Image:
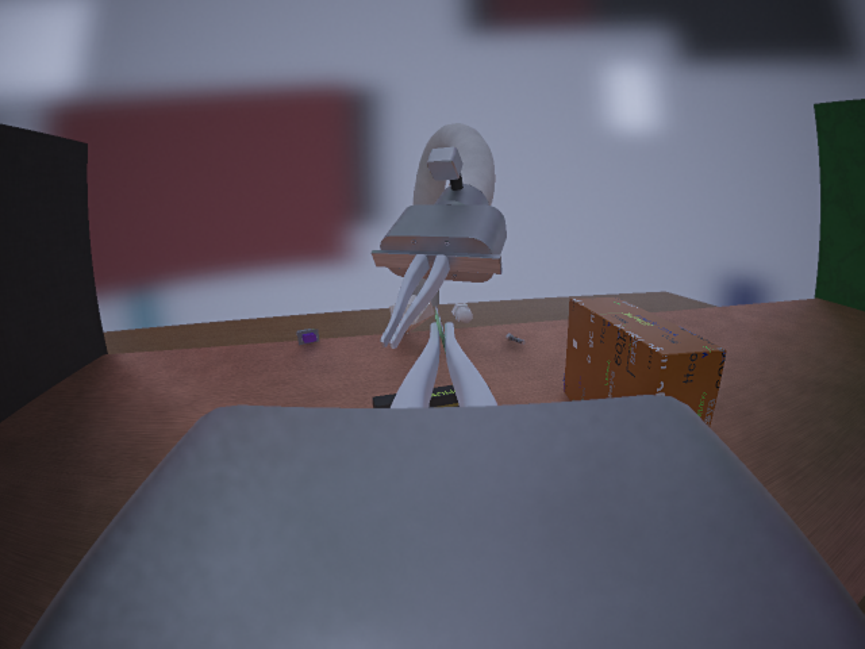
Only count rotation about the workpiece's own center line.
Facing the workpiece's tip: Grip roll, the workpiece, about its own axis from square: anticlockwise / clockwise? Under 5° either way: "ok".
Clockwise

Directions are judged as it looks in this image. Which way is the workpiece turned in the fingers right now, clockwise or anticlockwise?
Anticlockwise

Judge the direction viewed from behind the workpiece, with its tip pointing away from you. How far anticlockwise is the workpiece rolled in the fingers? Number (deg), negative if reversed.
14.6

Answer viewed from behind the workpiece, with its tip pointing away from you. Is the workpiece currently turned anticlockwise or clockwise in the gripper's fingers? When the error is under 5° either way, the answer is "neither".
Anticlockwise

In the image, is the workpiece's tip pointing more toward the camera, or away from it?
Away
